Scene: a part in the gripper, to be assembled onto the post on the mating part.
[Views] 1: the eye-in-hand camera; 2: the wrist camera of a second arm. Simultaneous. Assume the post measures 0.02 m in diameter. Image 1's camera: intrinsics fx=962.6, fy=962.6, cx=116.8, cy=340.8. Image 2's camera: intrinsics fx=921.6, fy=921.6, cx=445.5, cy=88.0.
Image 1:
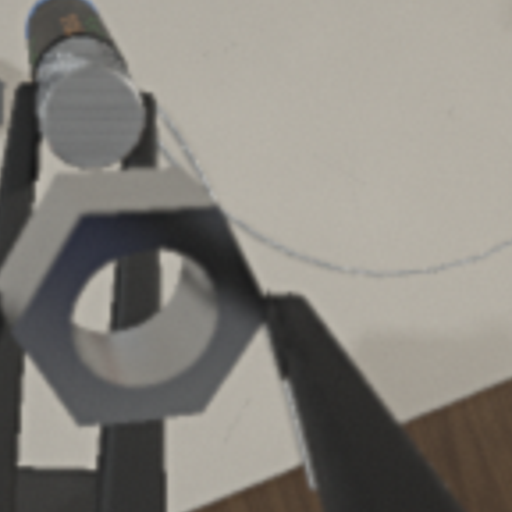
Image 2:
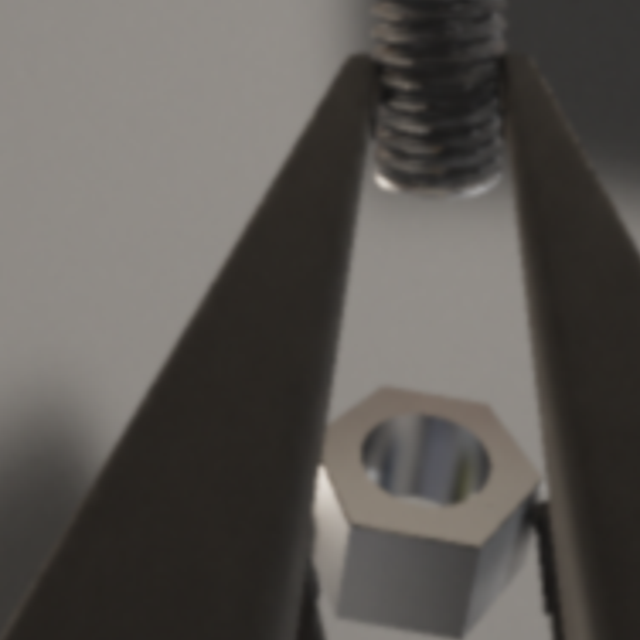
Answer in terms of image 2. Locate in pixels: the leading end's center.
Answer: [426, 457]
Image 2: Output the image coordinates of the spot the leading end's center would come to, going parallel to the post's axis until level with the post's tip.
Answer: [427, 210]
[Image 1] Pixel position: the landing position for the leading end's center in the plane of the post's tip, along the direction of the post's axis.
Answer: [93, 186]
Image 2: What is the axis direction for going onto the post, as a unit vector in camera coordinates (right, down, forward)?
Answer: [0.01, -0.95, -0.31]
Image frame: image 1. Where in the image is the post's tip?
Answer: [93, 119]
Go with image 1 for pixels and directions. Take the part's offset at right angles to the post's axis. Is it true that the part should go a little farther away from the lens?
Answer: No
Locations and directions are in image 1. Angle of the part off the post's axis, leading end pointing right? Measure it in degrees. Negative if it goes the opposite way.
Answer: -7.4
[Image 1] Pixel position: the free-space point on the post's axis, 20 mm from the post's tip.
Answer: [102, 149]
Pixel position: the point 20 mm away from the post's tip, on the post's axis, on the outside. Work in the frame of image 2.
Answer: [436, 289]
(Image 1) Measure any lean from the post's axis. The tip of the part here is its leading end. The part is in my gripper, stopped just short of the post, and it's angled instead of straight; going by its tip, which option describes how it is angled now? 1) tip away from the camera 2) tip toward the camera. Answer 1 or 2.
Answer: 2
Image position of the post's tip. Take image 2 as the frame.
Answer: [437, 174]
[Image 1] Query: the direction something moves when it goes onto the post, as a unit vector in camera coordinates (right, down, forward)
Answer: [-0.10, -0.45, 0.89]
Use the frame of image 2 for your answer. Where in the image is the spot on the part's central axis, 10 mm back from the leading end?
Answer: [417, 508]
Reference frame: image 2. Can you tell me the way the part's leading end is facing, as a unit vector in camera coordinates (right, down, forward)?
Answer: [0.15, -0.94, -0.31]
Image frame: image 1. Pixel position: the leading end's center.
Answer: [116, 272]
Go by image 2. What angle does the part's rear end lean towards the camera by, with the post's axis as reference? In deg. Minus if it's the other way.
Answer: -0.3
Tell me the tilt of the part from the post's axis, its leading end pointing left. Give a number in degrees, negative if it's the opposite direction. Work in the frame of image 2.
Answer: -7.9
